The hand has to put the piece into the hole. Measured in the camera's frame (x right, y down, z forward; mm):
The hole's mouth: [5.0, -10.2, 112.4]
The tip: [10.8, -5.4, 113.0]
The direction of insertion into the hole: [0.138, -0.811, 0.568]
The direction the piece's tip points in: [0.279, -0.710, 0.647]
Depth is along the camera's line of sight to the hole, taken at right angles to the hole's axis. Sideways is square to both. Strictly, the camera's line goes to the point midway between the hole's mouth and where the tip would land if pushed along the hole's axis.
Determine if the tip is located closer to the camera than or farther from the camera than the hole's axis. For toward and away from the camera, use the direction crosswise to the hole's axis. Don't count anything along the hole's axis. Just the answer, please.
Farther
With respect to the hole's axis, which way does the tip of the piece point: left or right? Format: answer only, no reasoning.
Right
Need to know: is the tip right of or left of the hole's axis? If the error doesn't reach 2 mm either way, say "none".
Right
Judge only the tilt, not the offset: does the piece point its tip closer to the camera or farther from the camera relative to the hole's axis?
Farther
